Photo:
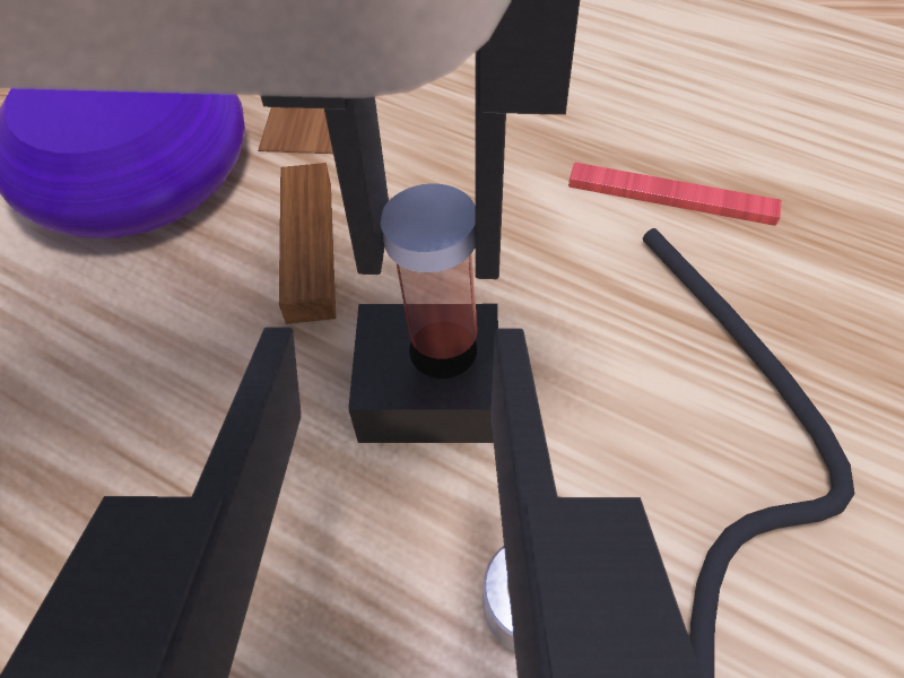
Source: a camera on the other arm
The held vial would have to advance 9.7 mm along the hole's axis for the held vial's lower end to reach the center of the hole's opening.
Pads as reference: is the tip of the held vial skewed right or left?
Right
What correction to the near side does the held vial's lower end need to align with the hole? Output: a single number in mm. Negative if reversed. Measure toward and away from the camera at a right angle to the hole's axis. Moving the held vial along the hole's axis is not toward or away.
-1
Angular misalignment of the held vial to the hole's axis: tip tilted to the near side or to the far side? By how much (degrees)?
4 deg to the near side
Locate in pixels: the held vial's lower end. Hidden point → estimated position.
(443, 333)
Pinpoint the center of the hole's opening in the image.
(443, 349)
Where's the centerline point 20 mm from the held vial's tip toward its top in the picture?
(437, 287)
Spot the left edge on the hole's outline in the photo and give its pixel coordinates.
(409, 351)
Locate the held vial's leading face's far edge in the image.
(442, 310)
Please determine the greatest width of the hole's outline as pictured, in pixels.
68
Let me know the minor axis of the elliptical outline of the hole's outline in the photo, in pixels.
57
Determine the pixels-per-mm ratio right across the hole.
3.3
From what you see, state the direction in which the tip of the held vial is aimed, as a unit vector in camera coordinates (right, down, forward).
[0.07, 0.60, 0.79]
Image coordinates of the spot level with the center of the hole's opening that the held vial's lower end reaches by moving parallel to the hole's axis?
(444, 351)
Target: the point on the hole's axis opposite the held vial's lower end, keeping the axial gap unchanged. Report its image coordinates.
(441, 331)
